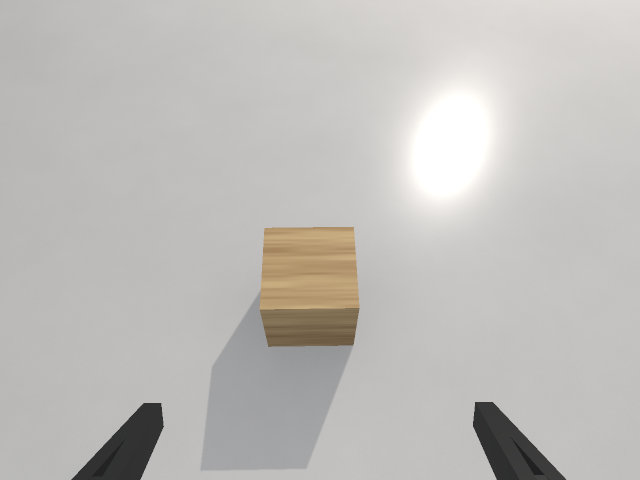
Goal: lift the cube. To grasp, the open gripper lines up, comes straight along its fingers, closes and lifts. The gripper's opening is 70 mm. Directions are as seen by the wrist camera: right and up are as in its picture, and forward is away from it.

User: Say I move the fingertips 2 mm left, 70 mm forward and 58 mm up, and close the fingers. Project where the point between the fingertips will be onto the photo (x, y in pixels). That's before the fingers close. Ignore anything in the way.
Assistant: (314, 189)

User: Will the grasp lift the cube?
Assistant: No
